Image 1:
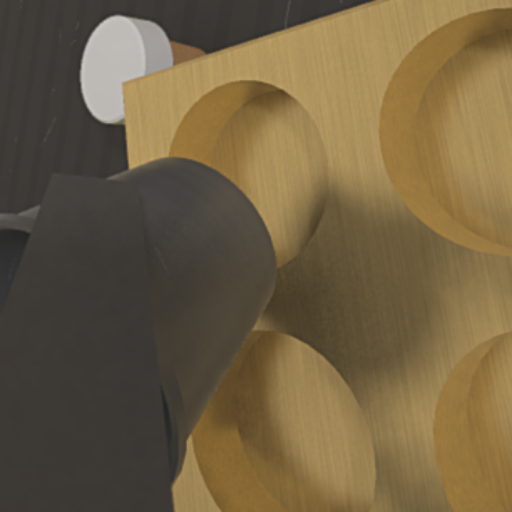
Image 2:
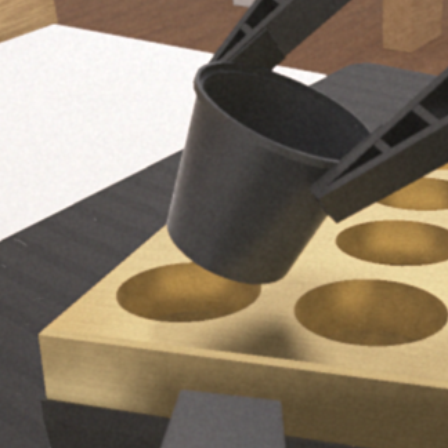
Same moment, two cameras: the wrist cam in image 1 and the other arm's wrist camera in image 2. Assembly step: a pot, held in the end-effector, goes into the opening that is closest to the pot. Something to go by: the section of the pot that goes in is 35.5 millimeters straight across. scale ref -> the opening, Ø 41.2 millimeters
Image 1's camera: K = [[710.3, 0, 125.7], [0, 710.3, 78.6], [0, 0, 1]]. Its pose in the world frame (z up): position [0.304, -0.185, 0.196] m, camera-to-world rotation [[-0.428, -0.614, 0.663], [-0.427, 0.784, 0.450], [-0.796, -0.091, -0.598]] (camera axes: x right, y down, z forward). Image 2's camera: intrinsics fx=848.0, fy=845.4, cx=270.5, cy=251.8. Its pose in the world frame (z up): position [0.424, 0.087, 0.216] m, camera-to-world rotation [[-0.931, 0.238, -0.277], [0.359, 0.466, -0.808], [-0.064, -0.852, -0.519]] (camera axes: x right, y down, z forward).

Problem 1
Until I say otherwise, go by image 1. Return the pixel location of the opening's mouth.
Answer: (240,175)
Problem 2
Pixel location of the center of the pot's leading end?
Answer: (193,242)
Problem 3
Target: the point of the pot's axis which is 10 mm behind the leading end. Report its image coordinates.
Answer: (164,266)
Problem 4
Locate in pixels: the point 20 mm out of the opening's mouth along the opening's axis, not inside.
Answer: (181,171)
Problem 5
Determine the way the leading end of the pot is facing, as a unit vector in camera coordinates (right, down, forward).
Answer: [0.61, -0.29, 0.74]
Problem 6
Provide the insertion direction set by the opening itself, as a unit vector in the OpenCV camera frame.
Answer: [0.68, 0.13, 0.72]
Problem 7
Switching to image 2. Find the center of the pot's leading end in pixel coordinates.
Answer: (229,243)
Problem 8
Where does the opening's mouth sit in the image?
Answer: (189,289)
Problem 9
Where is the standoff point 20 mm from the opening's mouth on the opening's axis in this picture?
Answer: (185,223)
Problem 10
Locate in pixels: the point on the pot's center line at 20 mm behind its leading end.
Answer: (256,181)
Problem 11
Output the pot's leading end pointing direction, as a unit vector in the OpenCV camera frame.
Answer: [-0.38, 0.79, 0.48]
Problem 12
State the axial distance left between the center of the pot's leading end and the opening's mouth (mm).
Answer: 16.2
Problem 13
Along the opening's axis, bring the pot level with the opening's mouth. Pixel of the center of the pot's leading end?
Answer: (231,297)
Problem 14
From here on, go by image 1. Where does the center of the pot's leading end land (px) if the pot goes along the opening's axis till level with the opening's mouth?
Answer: (240,239)
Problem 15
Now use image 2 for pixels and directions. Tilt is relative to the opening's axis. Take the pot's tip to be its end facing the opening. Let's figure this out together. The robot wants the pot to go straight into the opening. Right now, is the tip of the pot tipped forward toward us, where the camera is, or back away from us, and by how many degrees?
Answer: Back away from us, 11.4 degrees.
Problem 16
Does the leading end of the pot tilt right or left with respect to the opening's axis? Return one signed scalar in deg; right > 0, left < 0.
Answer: -22.1
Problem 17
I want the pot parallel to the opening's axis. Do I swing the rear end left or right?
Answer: left
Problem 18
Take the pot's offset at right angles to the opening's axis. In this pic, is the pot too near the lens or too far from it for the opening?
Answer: Too near
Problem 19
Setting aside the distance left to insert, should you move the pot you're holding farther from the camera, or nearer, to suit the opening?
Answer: Farther
